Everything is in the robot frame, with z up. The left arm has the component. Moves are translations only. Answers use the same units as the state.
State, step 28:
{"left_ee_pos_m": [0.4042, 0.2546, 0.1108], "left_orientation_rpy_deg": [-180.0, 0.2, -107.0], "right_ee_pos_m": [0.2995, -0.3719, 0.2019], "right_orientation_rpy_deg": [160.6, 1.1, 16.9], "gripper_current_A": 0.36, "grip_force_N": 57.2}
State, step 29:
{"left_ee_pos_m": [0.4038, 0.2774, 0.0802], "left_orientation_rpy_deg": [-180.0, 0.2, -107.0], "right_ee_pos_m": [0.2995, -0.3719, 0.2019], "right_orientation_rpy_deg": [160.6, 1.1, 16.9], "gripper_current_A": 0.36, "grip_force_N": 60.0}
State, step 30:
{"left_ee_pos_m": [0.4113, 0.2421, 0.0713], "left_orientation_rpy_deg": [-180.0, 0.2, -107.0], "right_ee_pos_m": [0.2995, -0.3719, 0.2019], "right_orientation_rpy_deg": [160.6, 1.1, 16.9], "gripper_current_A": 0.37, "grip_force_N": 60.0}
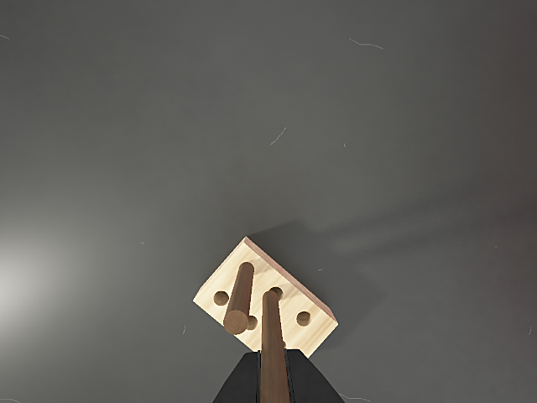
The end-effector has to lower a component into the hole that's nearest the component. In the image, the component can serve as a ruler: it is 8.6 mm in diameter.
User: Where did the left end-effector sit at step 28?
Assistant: [0.4042, 0.2546, 0.1108]
